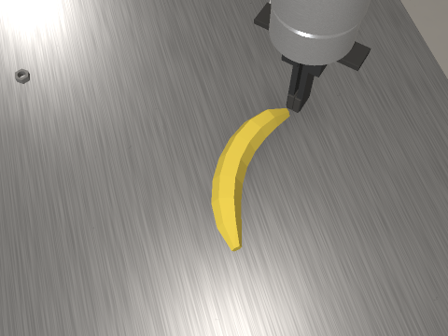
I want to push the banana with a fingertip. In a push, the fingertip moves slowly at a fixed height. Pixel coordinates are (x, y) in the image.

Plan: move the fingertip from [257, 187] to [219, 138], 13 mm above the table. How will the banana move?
It slides, and turns clockwise by about 10° (seen from above).
